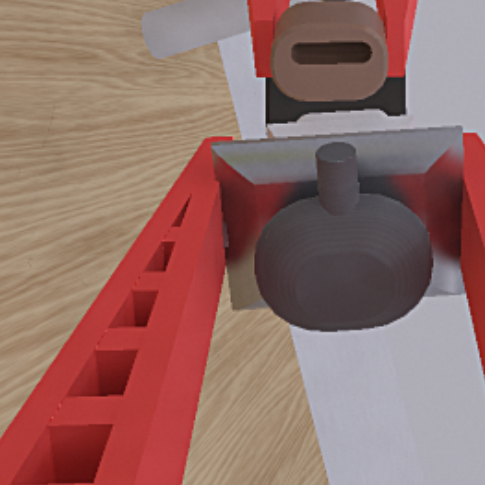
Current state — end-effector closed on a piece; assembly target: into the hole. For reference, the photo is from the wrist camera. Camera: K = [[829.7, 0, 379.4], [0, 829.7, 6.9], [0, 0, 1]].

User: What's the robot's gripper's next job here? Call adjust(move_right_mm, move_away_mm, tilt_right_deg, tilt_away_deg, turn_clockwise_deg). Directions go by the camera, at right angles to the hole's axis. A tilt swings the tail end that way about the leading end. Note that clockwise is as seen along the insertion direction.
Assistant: adjust(-2.4, -1.4, 0, 0, 3)

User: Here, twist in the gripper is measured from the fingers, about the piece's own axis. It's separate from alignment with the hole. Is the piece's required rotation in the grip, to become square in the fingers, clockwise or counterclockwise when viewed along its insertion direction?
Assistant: Clockwise

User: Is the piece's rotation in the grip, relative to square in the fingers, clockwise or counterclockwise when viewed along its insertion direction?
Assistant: Counterclockwise

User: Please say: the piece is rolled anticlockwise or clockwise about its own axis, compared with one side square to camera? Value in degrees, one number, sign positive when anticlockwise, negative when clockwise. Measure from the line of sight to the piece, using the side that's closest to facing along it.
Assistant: 3
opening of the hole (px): (331, 53)
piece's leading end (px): (342, 122)
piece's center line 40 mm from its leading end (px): (343, 254)
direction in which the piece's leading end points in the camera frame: [-0.05, -0.32, 0.94]
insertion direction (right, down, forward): [-0.05, -0.32, 0.94]
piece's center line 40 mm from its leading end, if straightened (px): (343, 254)
